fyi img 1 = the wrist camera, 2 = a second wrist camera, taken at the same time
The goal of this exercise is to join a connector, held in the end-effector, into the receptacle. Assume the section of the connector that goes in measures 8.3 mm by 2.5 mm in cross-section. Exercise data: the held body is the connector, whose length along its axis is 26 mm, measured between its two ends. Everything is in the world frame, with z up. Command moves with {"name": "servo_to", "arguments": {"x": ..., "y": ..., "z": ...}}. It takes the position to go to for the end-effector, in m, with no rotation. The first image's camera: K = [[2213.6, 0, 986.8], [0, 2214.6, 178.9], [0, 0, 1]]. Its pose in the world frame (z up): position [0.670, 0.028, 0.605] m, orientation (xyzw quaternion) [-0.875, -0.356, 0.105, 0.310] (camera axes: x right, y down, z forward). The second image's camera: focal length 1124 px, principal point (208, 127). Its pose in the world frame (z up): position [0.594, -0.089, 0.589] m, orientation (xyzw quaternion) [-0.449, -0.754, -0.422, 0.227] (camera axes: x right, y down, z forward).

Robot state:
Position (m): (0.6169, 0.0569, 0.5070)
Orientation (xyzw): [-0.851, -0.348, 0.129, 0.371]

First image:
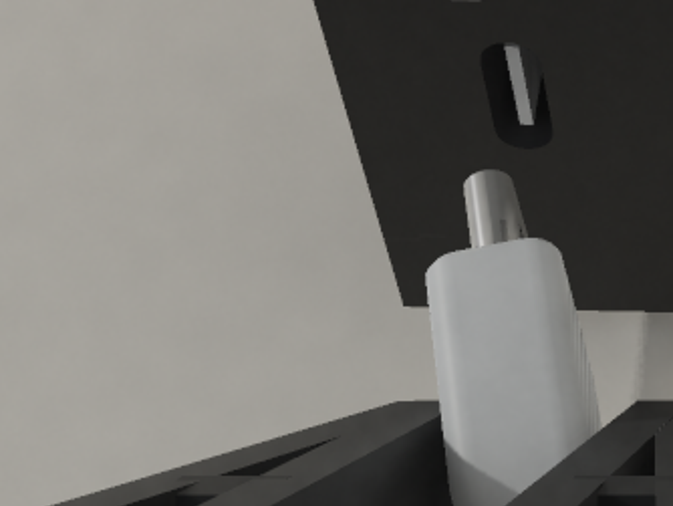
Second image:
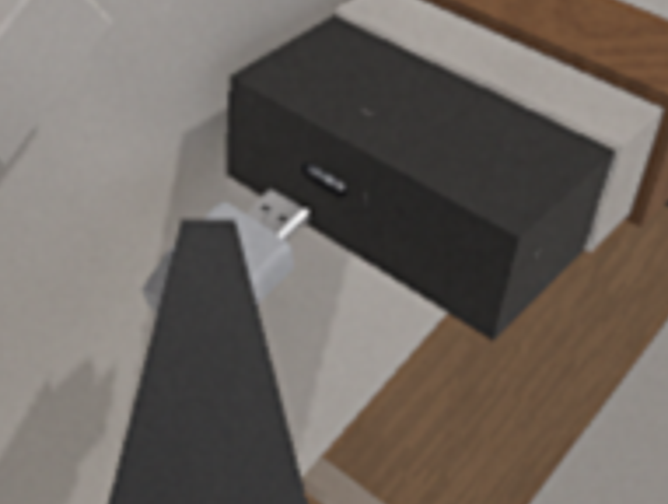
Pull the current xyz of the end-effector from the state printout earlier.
(0.6169, 0.0569, 0.5070)

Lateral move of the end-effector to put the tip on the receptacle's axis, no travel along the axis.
{"name": "servo_to", "arguments": {"x": 0.6169, "y": 0.0569, "z": 0.5070}}

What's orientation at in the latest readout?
[-0.851, -0.348, 0.129, 0.371]
